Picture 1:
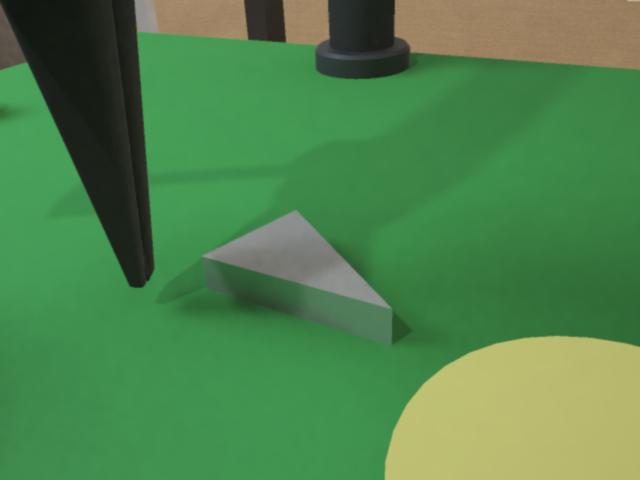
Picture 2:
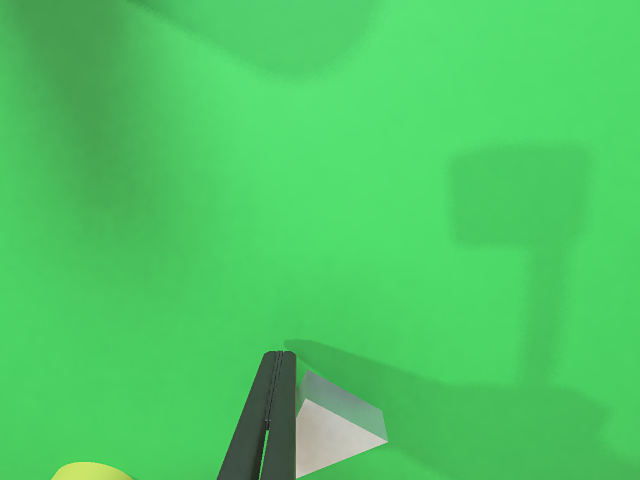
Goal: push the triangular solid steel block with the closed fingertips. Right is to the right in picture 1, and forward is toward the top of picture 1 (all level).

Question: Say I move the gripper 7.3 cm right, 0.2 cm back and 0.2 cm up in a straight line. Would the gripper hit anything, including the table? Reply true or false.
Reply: true
